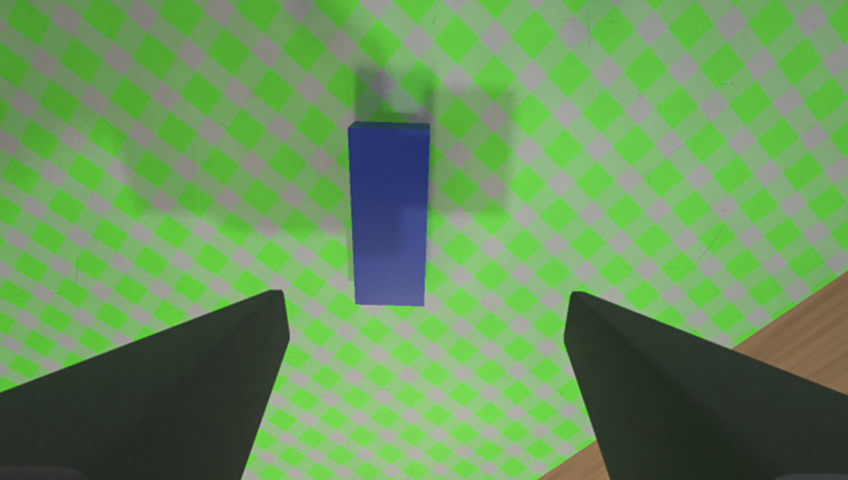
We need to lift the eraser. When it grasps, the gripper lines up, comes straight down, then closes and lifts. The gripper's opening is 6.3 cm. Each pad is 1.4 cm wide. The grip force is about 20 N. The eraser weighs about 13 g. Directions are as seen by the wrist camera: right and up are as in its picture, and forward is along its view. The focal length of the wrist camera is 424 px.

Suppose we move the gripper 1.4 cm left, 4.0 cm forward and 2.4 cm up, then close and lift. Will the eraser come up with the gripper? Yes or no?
Yes
